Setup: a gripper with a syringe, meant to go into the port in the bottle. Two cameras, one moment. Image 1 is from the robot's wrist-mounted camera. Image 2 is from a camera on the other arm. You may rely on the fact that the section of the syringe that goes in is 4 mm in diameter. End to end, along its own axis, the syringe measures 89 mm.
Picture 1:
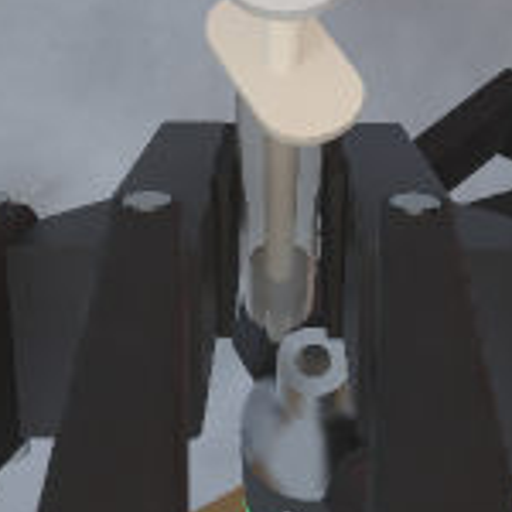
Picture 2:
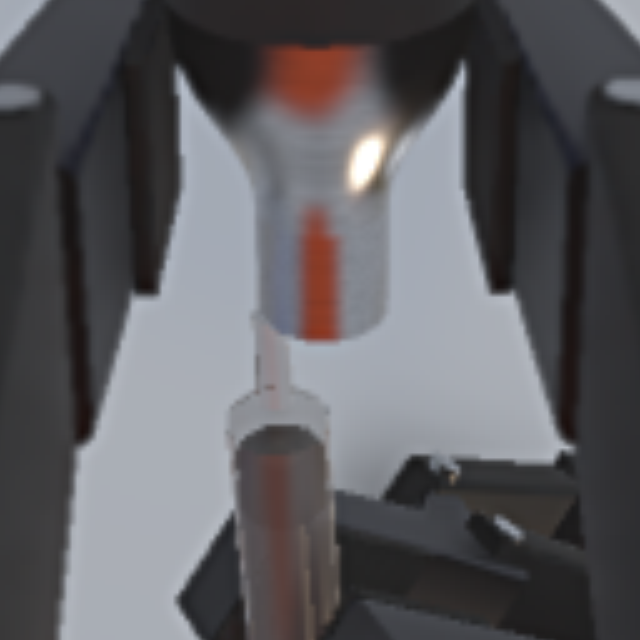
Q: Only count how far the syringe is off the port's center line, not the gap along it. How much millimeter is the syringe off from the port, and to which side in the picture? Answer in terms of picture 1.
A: 6.3 mm to the left
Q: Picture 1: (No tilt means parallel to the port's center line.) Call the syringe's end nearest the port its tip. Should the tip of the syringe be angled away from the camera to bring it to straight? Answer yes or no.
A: no
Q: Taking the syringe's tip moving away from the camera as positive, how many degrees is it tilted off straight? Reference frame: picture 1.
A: 2°
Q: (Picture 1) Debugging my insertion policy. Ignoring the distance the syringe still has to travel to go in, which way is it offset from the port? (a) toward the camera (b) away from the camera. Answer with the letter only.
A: b
